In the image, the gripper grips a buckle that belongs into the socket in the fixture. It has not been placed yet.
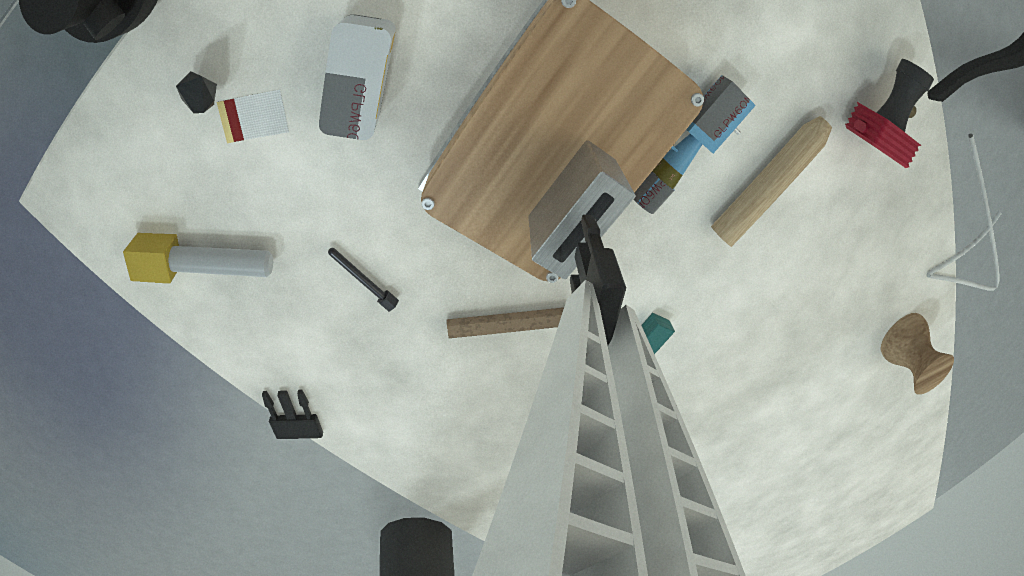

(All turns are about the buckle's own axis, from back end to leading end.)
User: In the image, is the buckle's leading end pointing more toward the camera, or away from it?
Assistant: away

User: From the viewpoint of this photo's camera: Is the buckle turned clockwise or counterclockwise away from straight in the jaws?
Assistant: counterclockwise
